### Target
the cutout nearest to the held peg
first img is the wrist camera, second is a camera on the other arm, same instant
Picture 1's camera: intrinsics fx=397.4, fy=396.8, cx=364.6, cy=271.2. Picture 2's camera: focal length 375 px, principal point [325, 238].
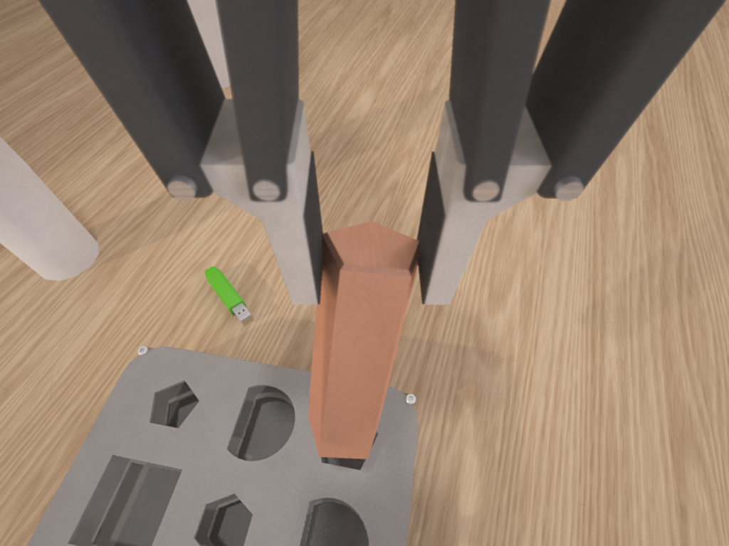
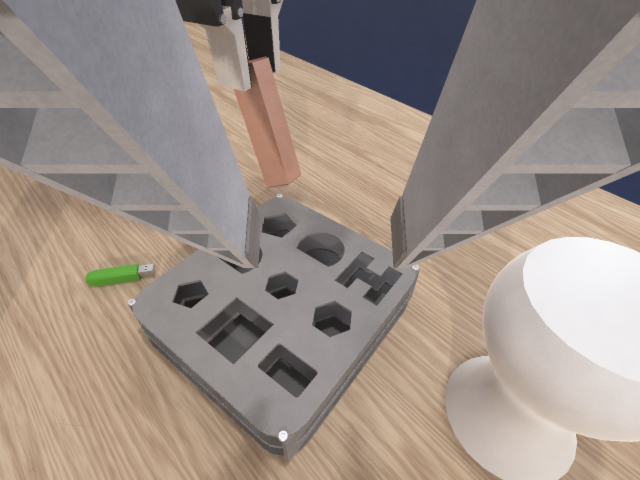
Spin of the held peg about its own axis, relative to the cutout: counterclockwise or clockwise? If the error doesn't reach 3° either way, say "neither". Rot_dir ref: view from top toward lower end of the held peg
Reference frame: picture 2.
Counterclockwise
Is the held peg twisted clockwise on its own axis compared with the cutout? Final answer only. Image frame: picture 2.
No
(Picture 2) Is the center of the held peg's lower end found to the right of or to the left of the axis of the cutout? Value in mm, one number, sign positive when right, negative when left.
+7
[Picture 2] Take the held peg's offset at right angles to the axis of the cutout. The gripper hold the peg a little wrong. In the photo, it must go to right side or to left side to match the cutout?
Left side
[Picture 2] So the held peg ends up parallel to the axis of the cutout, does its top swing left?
No
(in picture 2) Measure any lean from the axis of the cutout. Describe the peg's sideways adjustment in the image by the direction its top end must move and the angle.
Right, 12°
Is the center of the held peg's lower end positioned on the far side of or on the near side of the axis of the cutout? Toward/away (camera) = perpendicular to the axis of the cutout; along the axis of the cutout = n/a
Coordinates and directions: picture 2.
Near side
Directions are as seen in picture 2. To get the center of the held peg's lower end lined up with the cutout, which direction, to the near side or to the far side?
Far side
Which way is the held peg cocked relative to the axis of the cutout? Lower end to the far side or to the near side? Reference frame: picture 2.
Near side
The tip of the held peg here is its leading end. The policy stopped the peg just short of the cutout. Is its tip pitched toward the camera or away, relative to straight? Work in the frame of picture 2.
Its tip is pitched toward the camera.
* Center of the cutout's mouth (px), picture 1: [346, 437]
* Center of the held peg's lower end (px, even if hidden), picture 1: [343, 429]
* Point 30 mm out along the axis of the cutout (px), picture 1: [344, 422]
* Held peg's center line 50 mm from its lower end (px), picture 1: [358, 338]
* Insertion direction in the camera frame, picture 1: [0.00, 0.57, 0.82]
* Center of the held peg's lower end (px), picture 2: [282, 180]
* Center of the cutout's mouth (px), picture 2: [277, 224]
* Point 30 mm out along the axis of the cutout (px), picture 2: [275, 197]
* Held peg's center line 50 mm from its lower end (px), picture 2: [262, 115]
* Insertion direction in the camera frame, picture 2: [-0.02, 0.71, 0.70]
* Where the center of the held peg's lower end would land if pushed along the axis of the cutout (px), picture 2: [286, 227]
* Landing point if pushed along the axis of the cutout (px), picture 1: [347, 454]
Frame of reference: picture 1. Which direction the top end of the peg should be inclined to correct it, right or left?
It should be inclined to the left.
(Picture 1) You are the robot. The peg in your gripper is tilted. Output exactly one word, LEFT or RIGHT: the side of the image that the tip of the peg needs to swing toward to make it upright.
RIGHT
